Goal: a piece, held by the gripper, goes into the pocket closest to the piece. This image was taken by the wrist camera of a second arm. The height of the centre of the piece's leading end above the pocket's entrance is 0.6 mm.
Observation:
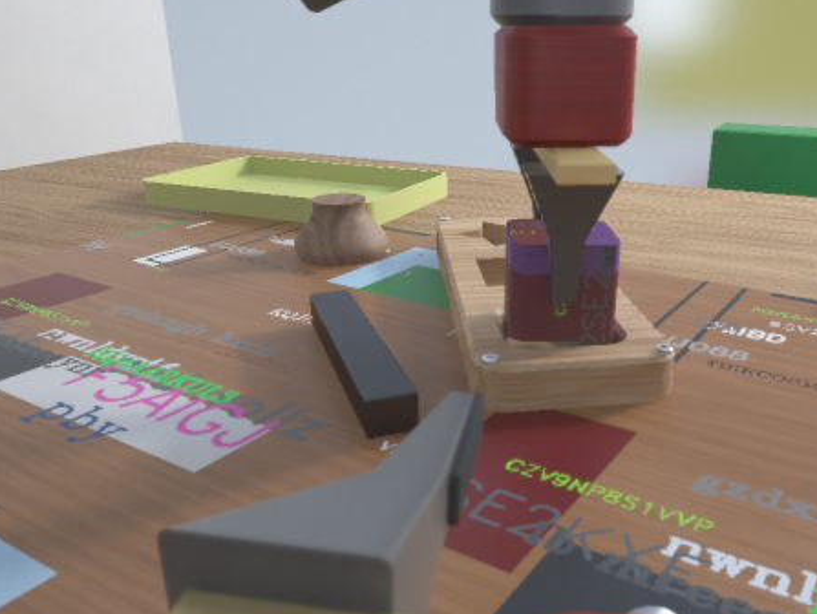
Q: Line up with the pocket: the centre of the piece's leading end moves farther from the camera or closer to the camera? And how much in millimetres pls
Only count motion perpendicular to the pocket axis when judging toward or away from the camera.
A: farther, 1.0 mm

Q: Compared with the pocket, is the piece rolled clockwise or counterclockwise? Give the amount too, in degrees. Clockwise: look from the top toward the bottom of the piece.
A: clockwise, 4 degrees

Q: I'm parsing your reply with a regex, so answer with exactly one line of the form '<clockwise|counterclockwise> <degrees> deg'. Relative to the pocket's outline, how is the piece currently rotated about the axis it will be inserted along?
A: clockwise 4 deg

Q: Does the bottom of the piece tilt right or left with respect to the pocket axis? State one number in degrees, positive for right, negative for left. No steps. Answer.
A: -1
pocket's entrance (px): (558, 323)
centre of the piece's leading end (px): (556, 322)
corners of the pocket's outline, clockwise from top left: (495, 307), (597, 302), (627, 341), (512, 347)
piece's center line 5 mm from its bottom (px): (557, 310)
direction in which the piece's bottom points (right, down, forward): [-0.03, 0.93, 0.36]
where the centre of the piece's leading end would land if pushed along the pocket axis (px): (556, 324)
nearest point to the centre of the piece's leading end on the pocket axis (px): (558, 321)
